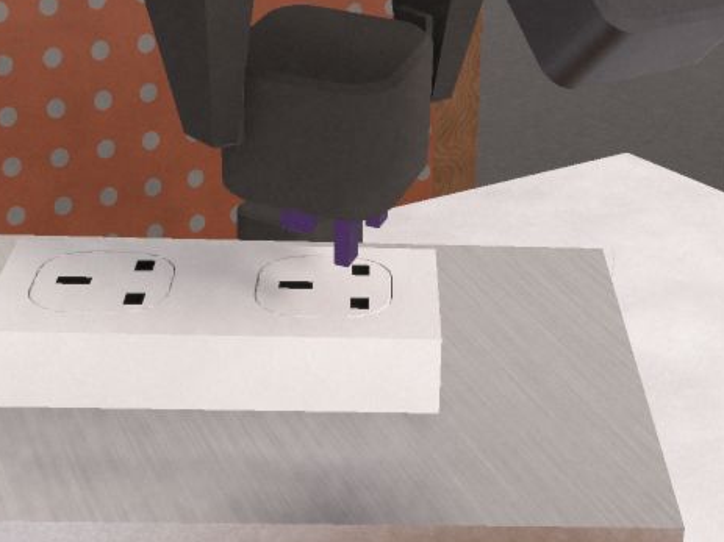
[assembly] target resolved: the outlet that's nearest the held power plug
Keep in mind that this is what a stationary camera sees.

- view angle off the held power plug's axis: 61.4 deg

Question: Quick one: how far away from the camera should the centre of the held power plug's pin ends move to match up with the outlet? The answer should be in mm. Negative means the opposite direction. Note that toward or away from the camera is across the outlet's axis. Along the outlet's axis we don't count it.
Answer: 9.2

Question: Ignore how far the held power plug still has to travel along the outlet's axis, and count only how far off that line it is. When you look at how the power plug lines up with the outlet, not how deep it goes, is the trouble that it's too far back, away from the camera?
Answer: No
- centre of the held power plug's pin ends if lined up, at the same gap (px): (324, 221)
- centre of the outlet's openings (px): (324, 285)

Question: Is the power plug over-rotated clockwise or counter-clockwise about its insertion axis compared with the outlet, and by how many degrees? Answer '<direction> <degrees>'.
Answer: clockwise 19.7

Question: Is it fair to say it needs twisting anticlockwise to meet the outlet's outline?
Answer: Yes
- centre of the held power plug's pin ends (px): (326, 234)

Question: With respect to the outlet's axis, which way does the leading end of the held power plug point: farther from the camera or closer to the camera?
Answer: farther

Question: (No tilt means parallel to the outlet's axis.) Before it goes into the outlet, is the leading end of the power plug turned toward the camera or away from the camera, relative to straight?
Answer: away
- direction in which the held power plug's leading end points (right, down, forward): [-0.06, 0.83, 0.56]
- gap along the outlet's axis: 18.1 mm
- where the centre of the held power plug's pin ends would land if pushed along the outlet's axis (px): (326, 299)
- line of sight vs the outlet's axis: 66.6 deg
